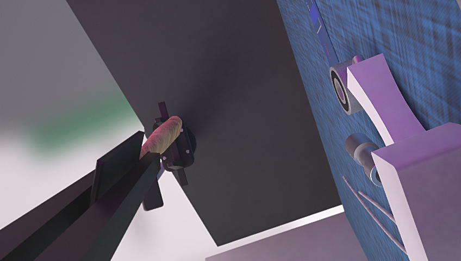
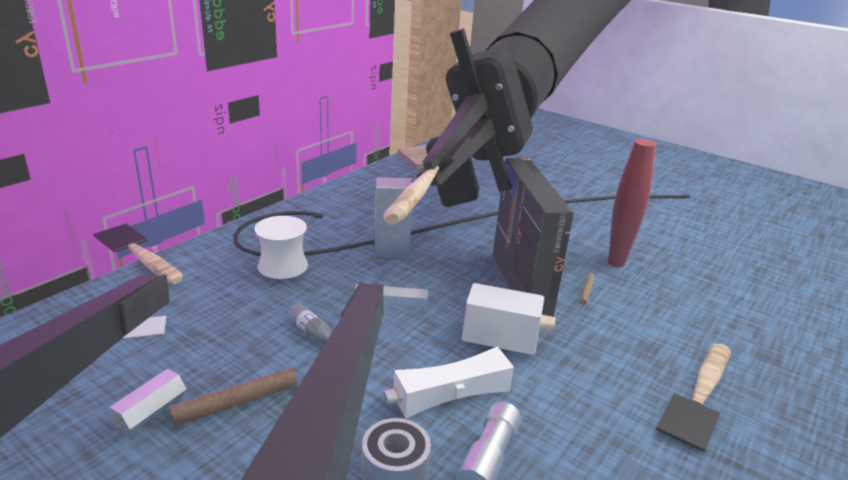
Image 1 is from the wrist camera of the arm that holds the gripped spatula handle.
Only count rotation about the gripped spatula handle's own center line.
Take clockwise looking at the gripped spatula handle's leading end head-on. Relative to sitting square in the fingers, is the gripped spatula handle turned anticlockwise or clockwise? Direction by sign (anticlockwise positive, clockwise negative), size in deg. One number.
15
